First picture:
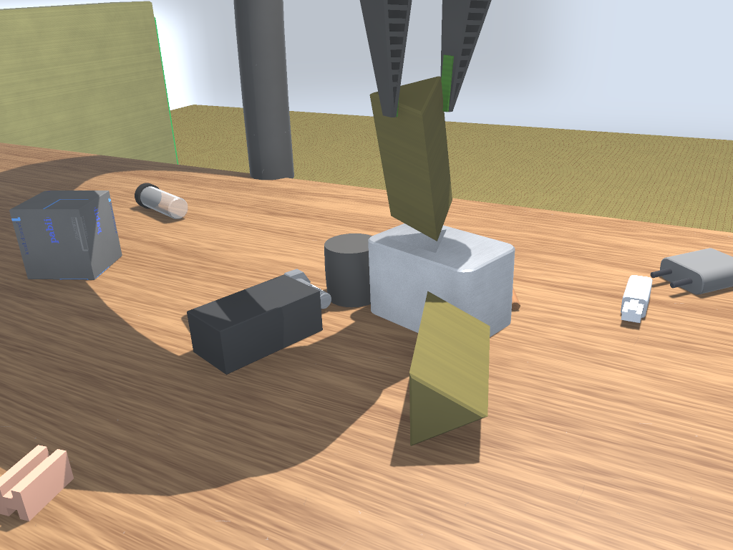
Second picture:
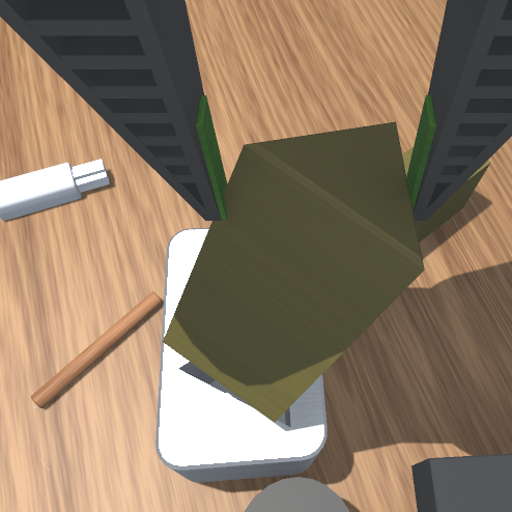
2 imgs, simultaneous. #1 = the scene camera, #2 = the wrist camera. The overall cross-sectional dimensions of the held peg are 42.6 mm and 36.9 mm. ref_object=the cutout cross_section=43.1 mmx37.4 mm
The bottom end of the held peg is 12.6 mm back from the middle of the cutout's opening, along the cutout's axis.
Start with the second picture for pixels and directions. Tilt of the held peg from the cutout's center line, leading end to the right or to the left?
Left

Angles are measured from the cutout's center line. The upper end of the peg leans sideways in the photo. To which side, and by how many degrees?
Right, 18°

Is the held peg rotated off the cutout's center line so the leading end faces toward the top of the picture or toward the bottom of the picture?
Down

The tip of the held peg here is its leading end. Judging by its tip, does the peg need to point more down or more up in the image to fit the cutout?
up

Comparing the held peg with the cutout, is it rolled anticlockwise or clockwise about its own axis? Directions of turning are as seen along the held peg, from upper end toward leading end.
Clockwise

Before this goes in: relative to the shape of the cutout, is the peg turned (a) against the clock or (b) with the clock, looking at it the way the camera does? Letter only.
b
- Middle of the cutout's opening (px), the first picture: [422, 239]
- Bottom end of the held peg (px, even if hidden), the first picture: [426, 220]
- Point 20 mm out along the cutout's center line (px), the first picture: [422, 210]
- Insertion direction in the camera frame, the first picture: [0.04, 0.91, 0.41]
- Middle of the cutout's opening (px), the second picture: [251, 364]
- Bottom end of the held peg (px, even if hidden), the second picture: [238, 354]
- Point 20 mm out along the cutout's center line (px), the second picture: [249, 347]
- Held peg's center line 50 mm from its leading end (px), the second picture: [290, 274]
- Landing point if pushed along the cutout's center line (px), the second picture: [239, 364]
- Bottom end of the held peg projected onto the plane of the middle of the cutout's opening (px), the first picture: [426, 238]

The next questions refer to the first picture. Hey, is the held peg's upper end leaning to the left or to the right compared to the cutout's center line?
Left

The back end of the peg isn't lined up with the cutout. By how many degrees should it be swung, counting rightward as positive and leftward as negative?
+6°

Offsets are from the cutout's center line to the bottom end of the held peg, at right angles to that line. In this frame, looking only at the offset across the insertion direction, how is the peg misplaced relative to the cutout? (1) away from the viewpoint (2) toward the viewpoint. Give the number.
1

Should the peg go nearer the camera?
Yes
